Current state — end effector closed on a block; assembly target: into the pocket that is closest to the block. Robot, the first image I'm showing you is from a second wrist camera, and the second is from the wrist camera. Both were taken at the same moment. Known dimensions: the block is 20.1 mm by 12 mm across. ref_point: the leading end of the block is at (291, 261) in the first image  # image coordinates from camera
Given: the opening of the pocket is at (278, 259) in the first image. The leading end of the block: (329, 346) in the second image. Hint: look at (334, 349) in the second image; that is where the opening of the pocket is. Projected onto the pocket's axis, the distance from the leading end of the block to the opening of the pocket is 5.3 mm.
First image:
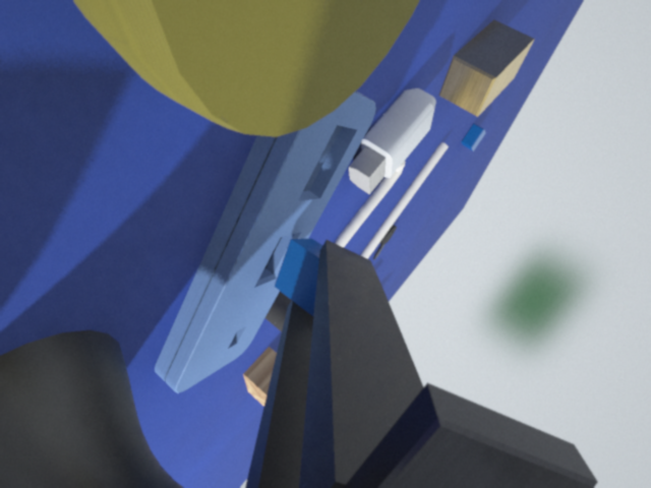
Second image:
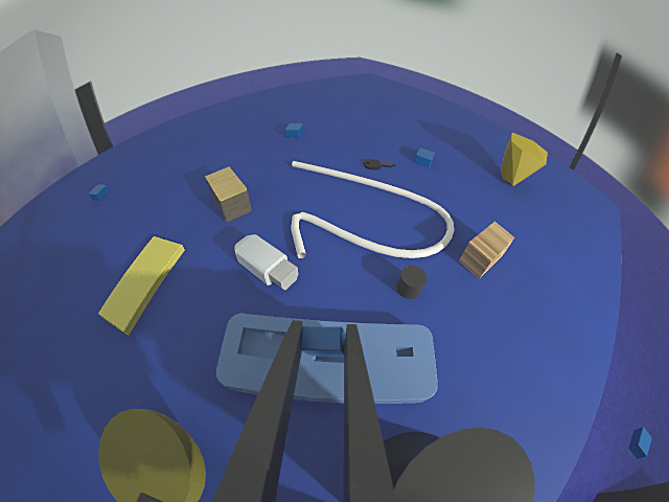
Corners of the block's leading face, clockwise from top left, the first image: (290, 240), (308, 239), (293, 280), (275, 283)
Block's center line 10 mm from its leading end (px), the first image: (309, 273)
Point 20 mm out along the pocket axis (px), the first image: (317, 290)
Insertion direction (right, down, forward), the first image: [-0.77, -0.57, 0.28]
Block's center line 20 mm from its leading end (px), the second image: (322, 340)
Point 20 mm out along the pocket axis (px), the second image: (335, 336)
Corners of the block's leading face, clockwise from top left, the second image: (313, 336), (345, 337), (345, 355), (312, 354)
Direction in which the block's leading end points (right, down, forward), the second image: [0.13, 0.46, 0.88]
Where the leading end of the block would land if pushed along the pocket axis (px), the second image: (328, 349)
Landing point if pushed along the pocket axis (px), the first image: (281, 253)

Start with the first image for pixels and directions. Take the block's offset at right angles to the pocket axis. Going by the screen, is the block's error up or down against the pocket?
The error is up on the screen.

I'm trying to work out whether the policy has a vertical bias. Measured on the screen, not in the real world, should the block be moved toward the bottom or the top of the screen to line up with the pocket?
Bottom

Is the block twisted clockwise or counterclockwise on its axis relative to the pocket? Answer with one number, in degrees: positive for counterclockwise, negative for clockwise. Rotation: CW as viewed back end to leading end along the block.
0.0

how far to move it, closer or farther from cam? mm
farther, 1.4 mm

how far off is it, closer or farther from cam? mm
closer, 1.4 mm

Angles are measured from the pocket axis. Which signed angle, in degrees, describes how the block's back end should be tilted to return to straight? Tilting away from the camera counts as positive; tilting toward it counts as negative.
+15.7°

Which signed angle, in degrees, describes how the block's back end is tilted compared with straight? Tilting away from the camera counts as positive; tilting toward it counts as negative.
-15.7°

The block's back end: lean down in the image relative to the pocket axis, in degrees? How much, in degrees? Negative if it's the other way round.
-2.4

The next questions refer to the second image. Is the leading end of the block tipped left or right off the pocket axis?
Right

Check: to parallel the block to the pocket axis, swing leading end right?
No
